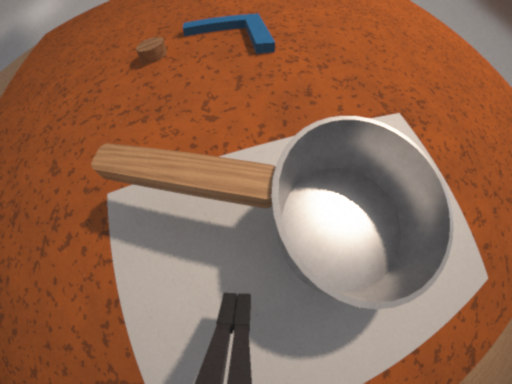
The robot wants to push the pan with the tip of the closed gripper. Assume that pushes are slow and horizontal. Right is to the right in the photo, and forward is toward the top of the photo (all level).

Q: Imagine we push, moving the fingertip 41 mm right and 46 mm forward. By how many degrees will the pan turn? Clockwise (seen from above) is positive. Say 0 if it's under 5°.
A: 9
